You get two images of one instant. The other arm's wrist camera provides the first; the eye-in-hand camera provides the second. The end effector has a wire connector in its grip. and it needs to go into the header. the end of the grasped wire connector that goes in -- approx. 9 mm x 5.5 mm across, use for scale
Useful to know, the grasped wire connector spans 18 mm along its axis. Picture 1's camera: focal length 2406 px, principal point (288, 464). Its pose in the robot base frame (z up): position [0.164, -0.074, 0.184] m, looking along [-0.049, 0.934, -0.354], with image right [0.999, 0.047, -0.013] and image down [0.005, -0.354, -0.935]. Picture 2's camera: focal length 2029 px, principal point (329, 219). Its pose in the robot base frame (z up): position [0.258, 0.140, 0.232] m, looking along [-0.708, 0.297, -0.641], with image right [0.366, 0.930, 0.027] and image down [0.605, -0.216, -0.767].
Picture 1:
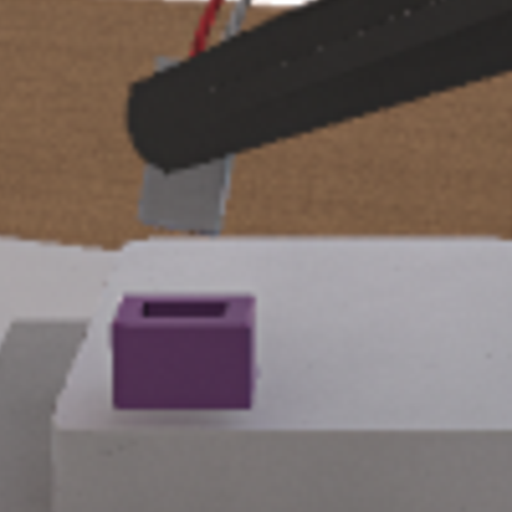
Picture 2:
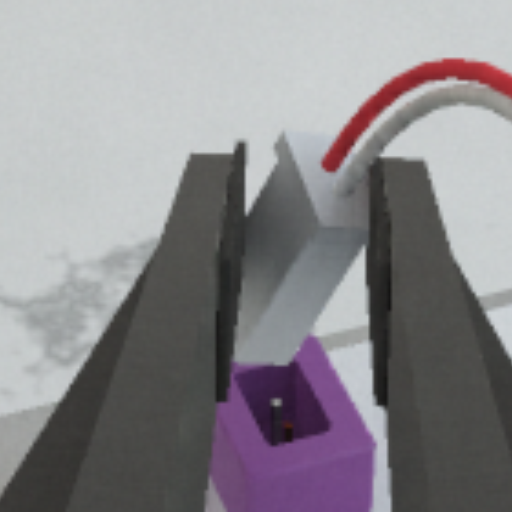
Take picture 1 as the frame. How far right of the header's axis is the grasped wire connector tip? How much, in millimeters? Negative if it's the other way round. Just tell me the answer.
0
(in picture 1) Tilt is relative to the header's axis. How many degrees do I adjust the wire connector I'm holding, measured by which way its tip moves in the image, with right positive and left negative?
12°
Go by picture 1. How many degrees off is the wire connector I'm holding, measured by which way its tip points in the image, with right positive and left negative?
-12°
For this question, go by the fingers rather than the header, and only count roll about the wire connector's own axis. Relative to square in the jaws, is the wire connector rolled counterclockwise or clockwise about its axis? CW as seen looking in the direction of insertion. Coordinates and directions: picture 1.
Counterclockwise
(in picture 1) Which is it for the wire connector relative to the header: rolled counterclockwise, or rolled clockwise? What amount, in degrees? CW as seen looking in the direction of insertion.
Clockwise, 2 deg
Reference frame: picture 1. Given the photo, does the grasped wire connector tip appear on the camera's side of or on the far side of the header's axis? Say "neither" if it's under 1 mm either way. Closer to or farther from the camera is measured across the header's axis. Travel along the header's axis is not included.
Camera's side
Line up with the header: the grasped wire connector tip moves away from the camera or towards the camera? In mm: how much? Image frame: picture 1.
Away, 3 mm
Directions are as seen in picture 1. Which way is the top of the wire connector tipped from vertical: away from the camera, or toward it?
away
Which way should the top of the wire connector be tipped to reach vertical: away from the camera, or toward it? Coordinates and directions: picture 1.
toward
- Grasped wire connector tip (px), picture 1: (178, 229)
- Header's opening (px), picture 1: (184, 308)
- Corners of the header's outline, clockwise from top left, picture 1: (144, 300), (228, 301), (224, 317), (138, 316)
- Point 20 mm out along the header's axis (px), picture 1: (179, 135)
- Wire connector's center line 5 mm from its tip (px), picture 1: (186, 184)
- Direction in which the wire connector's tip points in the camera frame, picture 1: [-0.18, 0.98, 0.01]
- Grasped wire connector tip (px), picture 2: (246, 325)
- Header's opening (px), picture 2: (282, 401)
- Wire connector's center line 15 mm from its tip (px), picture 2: (319, 205)
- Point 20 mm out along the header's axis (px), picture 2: (285, 229)
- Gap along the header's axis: 10 mm
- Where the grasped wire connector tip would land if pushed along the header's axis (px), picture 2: (246, 410)
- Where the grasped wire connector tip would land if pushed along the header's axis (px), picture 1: (180, 317)
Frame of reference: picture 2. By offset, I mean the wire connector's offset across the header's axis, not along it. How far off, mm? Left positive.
3 mm
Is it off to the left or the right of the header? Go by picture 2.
left
